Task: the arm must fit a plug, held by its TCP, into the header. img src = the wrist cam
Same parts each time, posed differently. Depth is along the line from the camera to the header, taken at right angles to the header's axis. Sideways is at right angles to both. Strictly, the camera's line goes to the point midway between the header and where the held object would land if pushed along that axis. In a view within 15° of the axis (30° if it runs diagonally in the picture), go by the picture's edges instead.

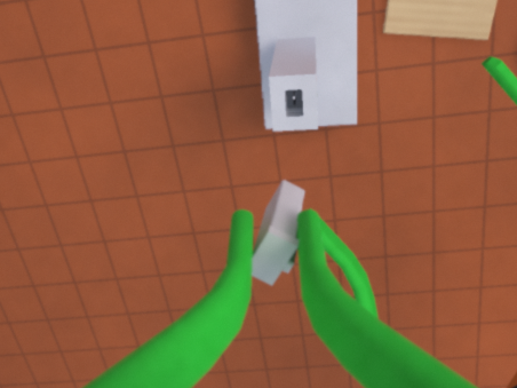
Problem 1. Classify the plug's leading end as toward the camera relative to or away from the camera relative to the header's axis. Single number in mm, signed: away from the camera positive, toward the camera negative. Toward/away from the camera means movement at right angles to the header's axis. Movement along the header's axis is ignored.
-2
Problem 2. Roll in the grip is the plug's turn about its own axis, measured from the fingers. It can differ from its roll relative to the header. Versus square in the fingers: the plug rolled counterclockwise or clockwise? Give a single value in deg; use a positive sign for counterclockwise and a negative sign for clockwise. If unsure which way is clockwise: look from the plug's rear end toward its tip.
-27
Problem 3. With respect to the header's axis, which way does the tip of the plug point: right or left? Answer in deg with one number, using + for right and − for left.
5
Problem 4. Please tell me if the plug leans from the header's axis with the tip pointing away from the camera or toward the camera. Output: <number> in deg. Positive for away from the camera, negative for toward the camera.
-1
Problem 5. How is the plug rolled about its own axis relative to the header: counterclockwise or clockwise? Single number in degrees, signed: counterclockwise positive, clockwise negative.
-31
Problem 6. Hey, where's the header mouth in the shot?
(294, 103)
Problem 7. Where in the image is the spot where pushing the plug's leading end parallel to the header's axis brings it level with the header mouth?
(293, 95)
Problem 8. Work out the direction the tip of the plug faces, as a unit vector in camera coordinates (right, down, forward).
[0.14, -0.52, 0.84]

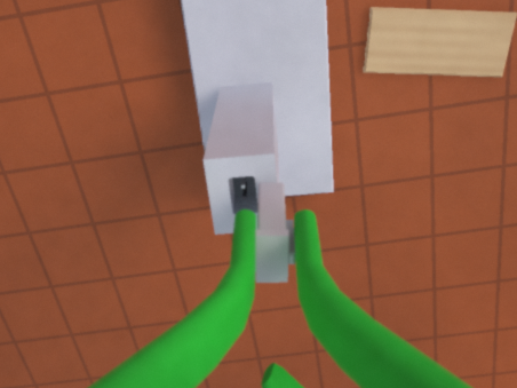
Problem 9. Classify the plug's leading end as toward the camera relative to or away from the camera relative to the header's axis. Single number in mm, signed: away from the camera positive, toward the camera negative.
0
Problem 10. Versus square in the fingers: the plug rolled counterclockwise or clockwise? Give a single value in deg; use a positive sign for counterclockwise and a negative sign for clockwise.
0
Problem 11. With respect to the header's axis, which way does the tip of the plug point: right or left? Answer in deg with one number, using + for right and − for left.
0
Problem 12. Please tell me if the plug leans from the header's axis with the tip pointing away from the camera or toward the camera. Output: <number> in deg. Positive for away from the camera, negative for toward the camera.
-1
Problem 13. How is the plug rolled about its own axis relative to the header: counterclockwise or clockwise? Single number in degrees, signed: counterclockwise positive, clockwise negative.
-5
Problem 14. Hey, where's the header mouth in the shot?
(243, 195)
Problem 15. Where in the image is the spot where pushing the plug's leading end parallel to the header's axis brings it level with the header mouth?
(271, 197)
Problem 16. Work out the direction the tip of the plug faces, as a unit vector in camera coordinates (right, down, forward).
[0.00, -0.52, 0.85]

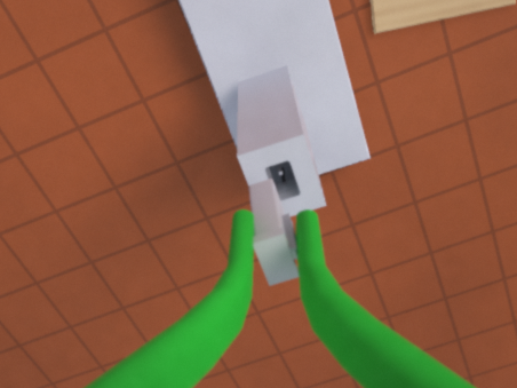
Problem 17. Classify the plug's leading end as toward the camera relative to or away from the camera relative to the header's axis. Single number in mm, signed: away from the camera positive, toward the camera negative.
1
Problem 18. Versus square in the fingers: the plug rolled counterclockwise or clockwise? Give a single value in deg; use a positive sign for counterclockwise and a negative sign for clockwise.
18
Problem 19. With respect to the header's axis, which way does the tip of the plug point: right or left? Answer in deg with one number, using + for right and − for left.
-2
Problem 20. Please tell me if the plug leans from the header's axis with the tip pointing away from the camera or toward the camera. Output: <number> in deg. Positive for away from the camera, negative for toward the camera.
-2
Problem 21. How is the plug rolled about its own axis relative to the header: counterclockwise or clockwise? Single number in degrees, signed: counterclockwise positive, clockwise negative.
-1
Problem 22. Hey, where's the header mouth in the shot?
(282, 181)
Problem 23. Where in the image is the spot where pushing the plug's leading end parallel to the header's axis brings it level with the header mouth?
(265, 186)
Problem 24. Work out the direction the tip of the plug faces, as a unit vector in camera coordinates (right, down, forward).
[-0.08, -0.55, 0.83]

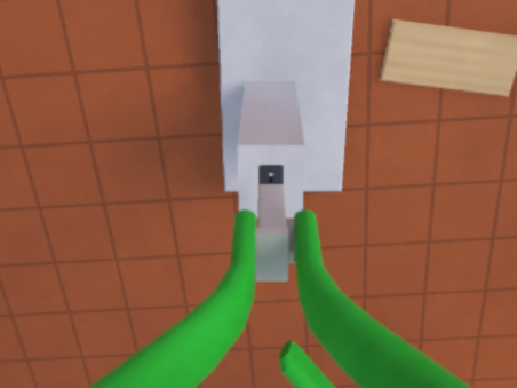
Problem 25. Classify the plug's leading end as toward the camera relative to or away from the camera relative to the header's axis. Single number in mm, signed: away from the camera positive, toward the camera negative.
0
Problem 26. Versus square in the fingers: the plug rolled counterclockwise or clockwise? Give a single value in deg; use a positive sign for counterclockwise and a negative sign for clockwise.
0
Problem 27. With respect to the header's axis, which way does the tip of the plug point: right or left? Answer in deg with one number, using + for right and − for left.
0
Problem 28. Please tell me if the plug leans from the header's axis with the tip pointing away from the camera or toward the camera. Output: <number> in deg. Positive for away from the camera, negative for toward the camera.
0
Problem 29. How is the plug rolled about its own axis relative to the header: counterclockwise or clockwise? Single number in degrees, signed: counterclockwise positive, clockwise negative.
0
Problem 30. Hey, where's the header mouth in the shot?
(271, 182)
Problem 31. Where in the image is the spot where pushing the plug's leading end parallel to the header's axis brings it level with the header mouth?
(271, 182)
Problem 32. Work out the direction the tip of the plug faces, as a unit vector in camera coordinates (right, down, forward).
[0.00, -0.49, 0.87]

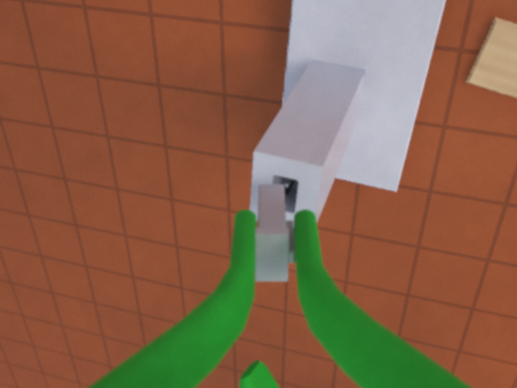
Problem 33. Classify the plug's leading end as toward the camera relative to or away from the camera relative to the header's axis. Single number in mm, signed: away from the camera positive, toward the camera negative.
1
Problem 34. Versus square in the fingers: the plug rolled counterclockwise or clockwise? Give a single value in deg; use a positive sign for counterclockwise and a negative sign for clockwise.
0
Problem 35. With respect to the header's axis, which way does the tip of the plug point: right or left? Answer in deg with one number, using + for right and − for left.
-13
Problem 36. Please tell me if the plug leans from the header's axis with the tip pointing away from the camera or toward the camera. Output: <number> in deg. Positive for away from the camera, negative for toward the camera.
14
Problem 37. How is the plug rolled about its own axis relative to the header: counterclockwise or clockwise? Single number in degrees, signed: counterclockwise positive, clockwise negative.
6
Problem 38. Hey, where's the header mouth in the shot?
(283, 194)
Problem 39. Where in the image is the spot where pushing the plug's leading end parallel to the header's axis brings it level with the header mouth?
(275, 194)
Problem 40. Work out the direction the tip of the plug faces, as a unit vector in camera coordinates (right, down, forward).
[0.00, -0.49, 0.87]

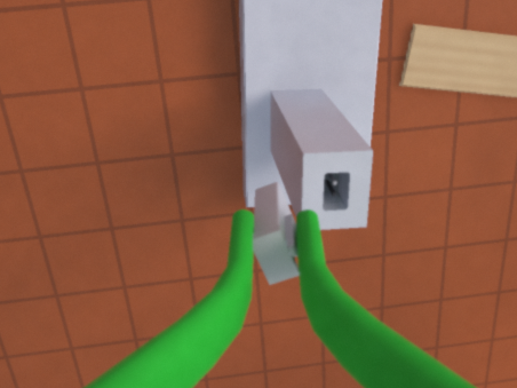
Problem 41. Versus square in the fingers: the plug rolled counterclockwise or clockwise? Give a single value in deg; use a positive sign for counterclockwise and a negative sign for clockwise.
21
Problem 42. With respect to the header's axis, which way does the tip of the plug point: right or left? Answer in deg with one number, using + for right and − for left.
7
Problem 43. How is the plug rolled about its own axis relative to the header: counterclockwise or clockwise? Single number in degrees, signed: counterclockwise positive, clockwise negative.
21
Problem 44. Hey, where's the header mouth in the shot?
(336, 191)
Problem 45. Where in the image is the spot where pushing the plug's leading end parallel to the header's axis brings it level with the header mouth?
(273, 200)
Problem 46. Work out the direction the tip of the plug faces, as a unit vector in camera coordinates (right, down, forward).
[0.00, -0.49, 0.87]

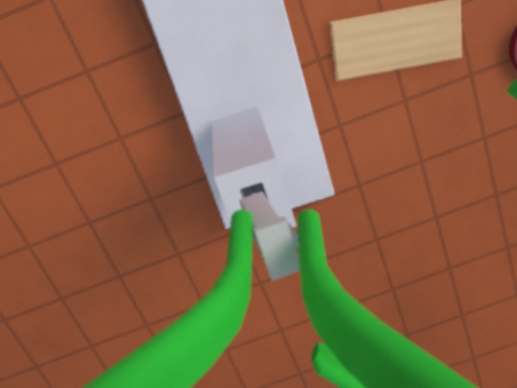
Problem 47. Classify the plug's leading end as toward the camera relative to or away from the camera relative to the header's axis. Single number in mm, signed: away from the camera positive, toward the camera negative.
-3
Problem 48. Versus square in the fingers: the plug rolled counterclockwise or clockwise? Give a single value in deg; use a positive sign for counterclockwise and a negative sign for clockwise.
17
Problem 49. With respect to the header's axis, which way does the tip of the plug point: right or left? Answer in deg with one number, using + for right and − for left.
-7
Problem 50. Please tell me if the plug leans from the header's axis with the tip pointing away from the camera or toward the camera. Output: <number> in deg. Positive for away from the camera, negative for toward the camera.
4
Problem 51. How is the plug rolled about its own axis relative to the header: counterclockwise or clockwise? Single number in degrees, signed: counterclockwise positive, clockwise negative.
0
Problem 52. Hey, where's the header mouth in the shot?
(256, 202)
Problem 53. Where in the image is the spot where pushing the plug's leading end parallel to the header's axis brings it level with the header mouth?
(251, 192)
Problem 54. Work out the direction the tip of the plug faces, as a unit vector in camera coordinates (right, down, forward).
[-0.20, -0.33, 0.92]

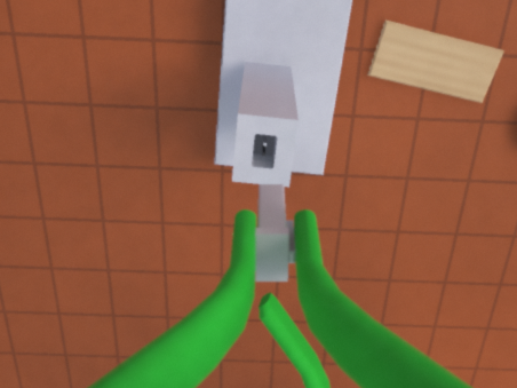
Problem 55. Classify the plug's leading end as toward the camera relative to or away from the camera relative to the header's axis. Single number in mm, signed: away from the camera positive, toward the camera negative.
1
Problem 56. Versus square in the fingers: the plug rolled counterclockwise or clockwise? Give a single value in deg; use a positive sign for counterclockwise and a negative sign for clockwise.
0
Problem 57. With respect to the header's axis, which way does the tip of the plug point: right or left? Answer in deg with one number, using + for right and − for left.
0
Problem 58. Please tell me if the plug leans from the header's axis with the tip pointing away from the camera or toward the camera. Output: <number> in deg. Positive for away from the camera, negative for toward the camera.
0
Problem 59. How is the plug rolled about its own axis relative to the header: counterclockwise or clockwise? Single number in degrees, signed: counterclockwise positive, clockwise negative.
6
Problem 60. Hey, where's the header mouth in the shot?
(264, 151)
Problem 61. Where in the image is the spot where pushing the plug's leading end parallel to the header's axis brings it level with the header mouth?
(270, 155)
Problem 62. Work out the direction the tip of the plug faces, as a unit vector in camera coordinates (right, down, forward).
[0.00, -0.49, 0.87]
